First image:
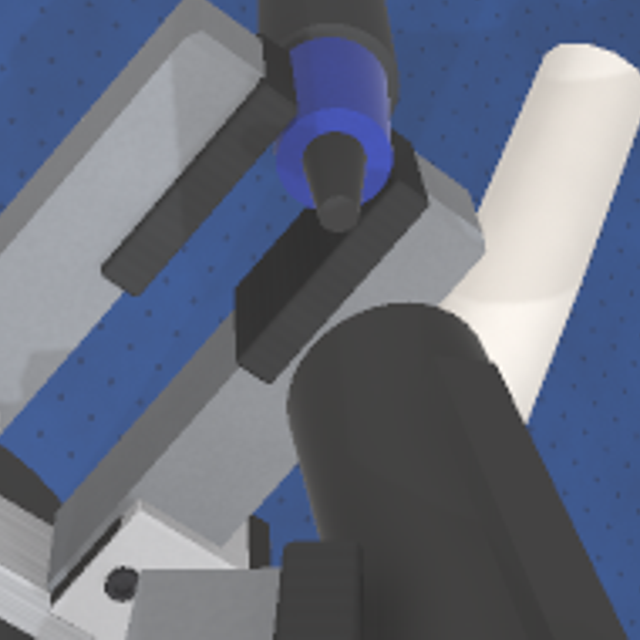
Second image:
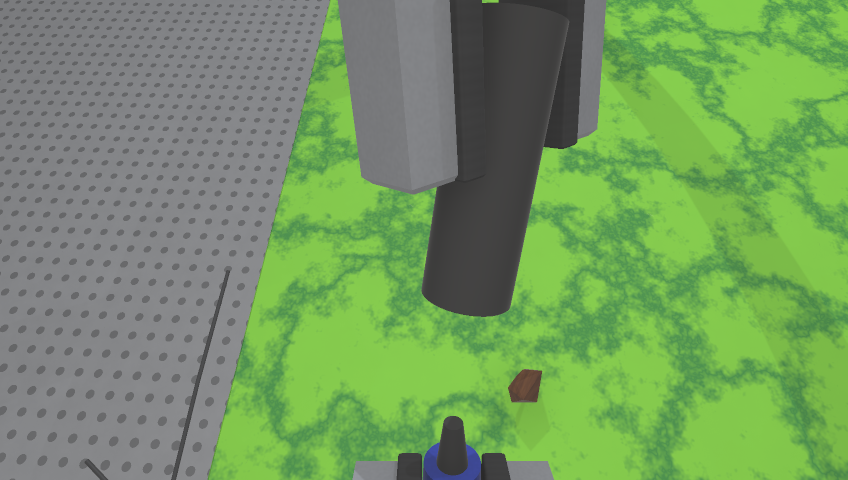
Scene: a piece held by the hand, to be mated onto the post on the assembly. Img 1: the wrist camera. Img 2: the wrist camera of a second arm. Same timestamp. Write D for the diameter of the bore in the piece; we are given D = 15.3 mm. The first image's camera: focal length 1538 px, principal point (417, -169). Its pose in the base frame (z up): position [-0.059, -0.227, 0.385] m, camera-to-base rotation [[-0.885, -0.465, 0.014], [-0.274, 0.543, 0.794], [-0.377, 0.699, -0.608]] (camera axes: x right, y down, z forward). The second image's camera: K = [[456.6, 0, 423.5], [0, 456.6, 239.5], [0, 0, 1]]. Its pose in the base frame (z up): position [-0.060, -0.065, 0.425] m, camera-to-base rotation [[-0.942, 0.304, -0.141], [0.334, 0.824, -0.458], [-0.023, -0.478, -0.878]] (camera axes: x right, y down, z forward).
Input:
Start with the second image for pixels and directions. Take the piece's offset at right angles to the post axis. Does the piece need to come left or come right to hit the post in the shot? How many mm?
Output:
Left, 1.7 mm
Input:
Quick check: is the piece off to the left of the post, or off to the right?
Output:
It's off to the right.
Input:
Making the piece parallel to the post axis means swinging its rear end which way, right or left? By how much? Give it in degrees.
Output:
left, 8°
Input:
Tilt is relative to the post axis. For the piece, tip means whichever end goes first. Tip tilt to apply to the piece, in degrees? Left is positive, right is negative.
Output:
-8°
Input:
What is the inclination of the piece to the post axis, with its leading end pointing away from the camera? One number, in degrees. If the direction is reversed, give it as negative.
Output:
-6
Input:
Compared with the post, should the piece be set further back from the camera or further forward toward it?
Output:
Further forward
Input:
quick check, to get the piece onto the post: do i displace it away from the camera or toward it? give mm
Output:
toward the camera, 2.5 mm
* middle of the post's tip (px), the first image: (338, 214)
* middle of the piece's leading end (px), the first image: (388, 389)
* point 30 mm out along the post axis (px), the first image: (354, 401)
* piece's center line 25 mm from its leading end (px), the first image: (471, 614)
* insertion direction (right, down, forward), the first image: [-0.09, -0.30, 0.95]
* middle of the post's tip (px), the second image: (453, 422)
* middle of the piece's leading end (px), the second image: (465, 297)
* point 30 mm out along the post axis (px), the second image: (456, 299)
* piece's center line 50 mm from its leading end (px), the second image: (513, 29)
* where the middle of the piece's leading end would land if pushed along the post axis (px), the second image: (461, 415)
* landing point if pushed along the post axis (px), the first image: (367, 208)
